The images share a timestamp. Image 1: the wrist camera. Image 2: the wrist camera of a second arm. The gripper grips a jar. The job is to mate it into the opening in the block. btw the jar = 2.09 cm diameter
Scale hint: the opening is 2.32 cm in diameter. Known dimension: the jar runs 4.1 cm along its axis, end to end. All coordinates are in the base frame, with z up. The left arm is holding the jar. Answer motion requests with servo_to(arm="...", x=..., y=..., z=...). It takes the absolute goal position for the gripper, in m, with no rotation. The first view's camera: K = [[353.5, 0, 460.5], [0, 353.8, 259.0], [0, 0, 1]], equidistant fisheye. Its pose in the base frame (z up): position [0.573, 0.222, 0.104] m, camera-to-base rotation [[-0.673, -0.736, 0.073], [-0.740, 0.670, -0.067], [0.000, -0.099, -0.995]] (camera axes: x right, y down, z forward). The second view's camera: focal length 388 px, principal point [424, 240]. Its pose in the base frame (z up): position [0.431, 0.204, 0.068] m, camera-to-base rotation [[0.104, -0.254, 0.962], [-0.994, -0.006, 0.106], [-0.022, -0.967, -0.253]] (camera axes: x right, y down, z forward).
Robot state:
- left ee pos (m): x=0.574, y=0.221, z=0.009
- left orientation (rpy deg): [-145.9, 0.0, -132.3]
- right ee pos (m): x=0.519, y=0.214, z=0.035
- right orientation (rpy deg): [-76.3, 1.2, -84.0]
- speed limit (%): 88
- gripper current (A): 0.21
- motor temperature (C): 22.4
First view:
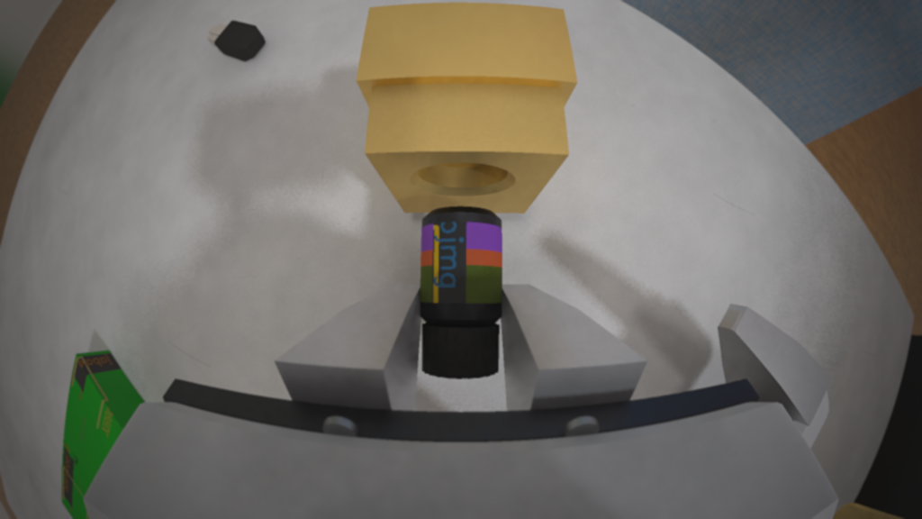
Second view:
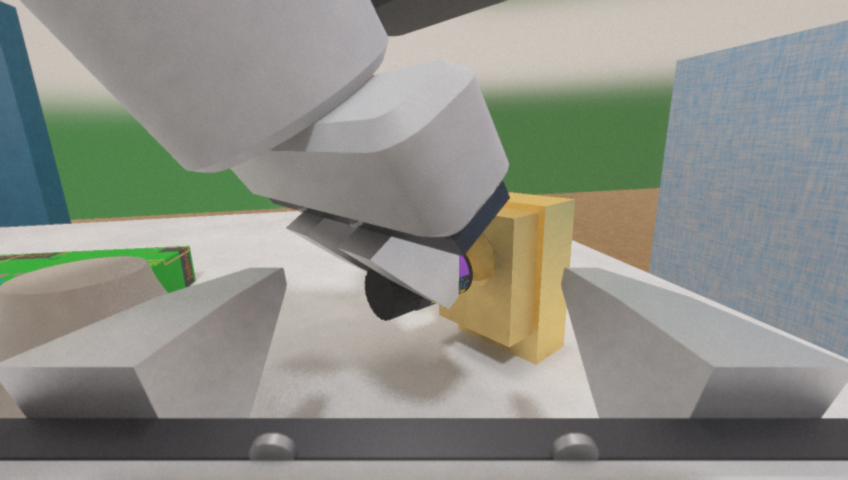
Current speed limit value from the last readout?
88%
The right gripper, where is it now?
x=0.519, y=0.214, z=0.035
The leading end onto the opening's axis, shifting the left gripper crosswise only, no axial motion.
servo_to(arm="left", x=0.574, y=0.221, z=0.013)
